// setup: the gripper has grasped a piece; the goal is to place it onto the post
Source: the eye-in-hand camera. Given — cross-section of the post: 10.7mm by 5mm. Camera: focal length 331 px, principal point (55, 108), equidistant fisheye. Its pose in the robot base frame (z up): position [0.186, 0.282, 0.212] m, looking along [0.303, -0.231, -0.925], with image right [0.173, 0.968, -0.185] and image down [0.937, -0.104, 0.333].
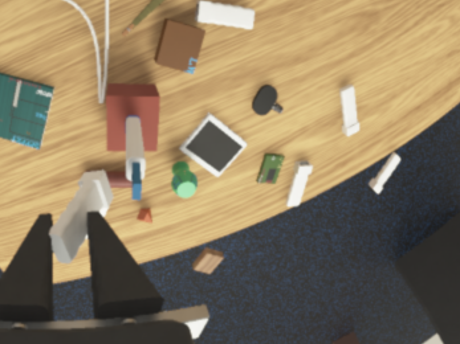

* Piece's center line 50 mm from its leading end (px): (61, 246)
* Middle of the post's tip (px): (136, 192)
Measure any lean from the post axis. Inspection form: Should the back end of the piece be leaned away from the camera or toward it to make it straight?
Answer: The back end should be leaned 2° toward the camera.
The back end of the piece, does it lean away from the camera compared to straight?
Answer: Yes
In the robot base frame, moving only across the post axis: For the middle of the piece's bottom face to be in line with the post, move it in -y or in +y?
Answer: +y
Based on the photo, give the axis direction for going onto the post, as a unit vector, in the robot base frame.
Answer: [0.00, 0.00, -1.00]
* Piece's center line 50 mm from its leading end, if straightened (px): (90, 248)
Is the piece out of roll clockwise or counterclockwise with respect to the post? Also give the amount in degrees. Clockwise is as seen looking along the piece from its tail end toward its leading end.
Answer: Counterclockwise, 18°
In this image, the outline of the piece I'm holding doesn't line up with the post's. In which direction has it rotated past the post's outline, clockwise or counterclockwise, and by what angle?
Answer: Counterclockwise, 18°.
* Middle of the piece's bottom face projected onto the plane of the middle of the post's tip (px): (99, 183)
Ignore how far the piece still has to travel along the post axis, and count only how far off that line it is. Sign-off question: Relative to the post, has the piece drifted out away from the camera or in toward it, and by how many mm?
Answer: In toward the camera, 5 mm
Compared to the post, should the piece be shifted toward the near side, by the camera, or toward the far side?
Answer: Toward the far side, 5 mm.
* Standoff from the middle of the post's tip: 2 mm
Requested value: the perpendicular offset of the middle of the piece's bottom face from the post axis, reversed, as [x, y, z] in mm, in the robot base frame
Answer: [7.8, 20.2, 0.0]
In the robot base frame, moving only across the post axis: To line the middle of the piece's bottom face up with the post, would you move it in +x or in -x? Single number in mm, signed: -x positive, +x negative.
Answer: -8
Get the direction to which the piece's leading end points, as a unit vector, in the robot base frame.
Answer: [0.00, 0.25, -0.97]
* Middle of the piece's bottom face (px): (99, 185)
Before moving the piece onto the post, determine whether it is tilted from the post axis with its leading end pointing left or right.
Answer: Right
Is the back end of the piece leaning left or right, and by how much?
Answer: Left, 15°
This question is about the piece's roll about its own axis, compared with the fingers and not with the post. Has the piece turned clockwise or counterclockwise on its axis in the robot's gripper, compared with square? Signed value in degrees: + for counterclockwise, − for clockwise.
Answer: 18
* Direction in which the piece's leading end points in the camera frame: [0.42, -0.35, 0.83]
